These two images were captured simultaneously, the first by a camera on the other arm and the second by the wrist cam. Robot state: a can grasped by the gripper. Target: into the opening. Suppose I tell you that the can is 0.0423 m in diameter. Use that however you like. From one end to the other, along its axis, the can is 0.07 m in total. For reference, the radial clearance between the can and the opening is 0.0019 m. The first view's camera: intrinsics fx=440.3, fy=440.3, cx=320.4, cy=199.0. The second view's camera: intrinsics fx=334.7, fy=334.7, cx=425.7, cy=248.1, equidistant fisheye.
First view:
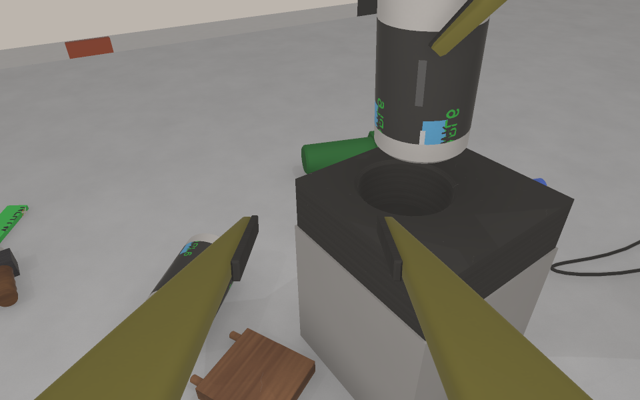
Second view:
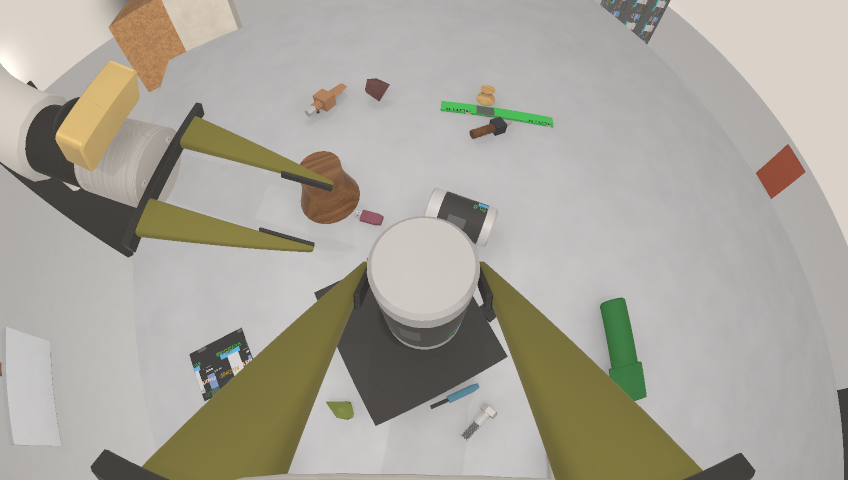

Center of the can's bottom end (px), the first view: x=419, y=141
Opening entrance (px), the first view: x=405, y=184
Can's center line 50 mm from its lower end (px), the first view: x=430, y=30
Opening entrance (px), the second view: x=416, y=310
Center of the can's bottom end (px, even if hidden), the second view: x=424, y=312
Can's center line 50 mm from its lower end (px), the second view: x=423, y=281
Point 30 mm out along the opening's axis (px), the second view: x=416, y=298
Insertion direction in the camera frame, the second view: [-0.04, 0.39, 0.92]
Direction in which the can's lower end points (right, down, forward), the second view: [0.00, 0.44, 0.90]
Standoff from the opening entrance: 20.8 mm
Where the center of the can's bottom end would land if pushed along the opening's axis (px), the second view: x=423, y=319
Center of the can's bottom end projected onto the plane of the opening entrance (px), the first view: x=414, y=179

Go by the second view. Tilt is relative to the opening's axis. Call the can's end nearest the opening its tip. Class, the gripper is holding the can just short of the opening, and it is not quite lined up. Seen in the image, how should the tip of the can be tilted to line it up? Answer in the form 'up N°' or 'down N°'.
up 3°

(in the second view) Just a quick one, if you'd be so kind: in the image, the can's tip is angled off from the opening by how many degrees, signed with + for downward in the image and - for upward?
+3°

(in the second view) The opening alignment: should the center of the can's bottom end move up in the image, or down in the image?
Up

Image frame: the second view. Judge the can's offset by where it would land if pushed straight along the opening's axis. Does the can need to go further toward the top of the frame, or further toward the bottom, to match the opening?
Further toward the top

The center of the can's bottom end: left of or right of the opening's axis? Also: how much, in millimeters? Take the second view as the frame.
Right, 4.3 mm

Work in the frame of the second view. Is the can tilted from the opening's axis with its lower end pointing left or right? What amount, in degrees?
Right, 2°

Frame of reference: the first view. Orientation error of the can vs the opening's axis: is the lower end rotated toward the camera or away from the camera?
Away

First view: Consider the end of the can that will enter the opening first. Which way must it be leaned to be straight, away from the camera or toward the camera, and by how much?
Toward the camera, 3°
